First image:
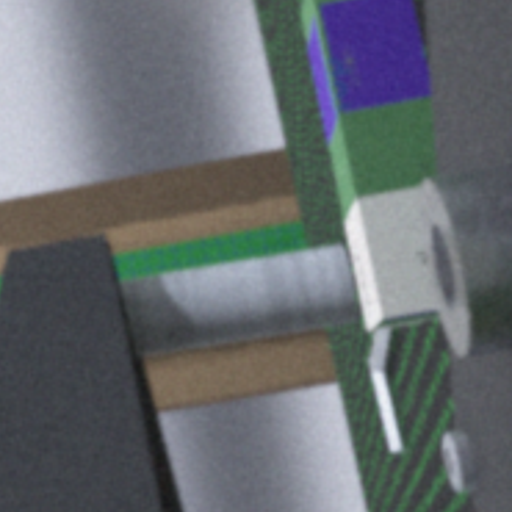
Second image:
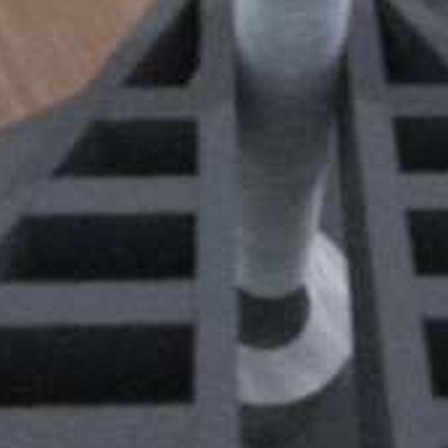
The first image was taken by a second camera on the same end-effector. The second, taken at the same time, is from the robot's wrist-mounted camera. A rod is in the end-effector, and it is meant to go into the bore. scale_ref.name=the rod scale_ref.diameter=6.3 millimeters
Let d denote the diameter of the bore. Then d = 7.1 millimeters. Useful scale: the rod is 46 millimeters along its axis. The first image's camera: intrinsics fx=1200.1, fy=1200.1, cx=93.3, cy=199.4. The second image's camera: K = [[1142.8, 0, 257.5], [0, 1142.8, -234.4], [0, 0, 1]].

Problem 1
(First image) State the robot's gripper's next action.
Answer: It's lined up and straight, so push it straight in.
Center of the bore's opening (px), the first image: x=443, y=267
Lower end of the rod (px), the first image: x=347, y=283
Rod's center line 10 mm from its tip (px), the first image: x=225, y=303
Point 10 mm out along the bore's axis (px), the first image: x=319, y=289
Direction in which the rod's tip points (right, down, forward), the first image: [0.98, -0.17, -0.07]
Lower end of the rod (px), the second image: x=268, y=254
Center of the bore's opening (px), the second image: x=264, y=303
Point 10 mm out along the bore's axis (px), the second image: x=268, y=238
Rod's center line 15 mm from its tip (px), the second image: x=279, y=137
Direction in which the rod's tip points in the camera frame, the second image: [-0.04, 0.77, 0.64]
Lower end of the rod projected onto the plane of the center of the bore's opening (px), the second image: x=266, y=303
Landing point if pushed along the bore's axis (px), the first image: x=443, y=266
